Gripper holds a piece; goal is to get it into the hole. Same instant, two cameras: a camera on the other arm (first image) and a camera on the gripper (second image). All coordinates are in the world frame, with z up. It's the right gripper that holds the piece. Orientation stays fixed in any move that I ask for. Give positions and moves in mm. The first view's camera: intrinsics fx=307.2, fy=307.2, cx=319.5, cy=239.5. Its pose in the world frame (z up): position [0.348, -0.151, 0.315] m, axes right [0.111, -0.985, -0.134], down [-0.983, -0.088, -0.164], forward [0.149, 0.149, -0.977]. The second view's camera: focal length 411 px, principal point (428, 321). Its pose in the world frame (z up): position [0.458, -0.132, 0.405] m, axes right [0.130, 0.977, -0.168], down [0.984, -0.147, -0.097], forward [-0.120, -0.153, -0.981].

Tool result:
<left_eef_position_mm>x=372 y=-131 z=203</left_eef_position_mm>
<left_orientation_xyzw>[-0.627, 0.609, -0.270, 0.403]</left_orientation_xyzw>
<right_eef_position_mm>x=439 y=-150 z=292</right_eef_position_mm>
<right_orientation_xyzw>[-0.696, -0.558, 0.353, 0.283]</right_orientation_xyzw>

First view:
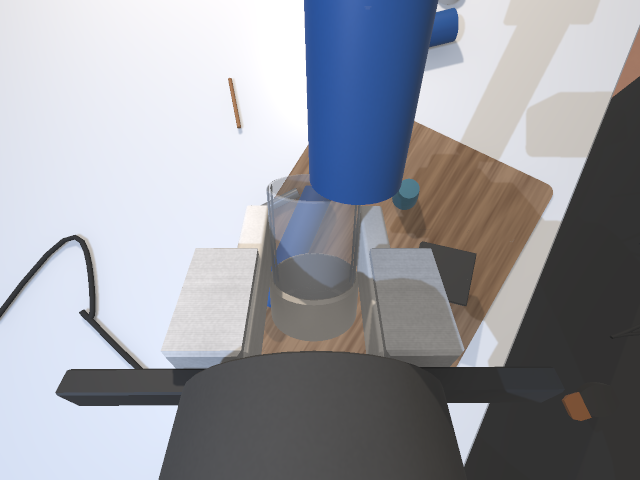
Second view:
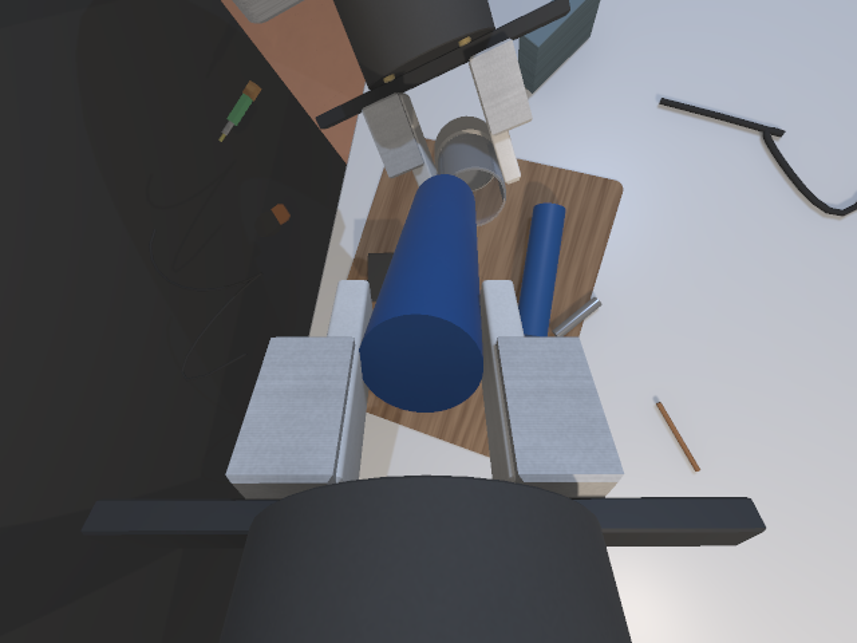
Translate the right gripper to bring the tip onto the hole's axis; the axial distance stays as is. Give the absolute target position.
x=440 y=-137 z=291

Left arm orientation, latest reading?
[-0.627, 0.609, -0.270, 0.403]
